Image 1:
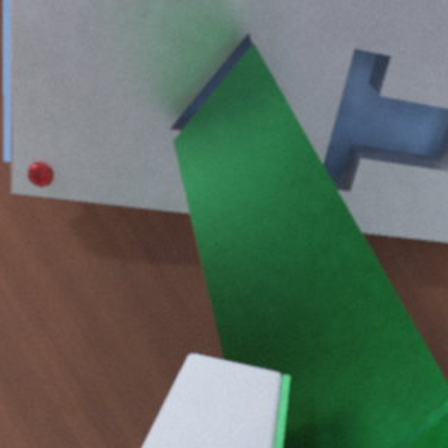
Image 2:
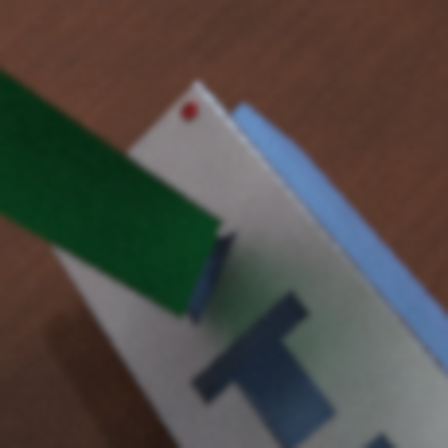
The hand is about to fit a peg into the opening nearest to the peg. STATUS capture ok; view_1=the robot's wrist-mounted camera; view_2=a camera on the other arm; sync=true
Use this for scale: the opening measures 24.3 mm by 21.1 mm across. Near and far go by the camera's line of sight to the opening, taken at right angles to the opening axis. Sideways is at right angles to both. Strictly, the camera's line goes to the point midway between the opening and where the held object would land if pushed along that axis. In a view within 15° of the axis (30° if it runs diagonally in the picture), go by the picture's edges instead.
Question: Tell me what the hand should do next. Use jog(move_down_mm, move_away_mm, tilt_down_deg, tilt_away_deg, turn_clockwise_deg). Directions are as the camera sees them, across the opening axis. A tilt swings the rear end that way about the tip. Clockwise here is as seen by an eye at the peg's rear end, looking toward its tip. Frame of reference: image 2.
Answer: jog(0.0, -0.1, 0, 0, 0)
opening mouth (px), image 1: (235, 104)
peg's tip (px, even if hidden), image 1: (239, 115)
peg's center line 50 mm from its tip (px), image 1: (296, 249)
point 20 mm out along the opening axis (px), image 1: (253, 146)
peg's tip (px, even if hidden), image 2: (180, 264)
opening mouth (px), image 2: (193, 273)
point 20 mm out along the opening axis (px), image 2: (144, 242)
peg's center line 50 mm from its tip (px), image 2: (46, 181)
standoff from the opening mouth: 5.4 mm
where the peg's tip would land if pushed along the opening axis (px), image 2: (193, 272)
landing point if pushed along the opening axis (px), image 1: (235, 104)
